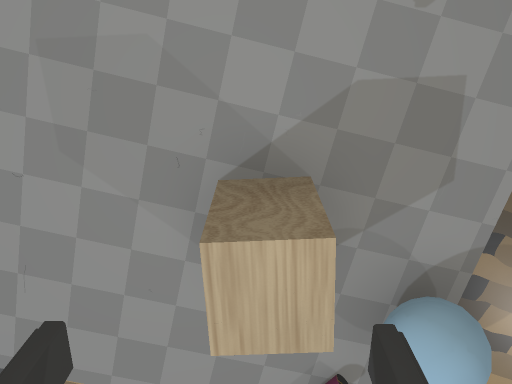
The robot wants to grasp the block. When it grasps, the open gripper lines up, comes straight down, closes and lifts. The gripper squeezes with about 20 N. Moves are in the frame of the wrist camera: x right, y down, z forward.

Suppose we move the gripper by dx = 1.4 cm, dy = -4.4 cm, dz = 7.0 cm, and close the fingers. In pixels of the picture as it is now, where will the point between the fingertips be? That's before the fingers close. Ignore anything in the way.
(264, 192)

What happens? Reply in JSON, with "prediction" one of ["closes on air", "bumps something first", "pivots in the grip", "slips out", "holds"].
{"prediction": "closes on air"}
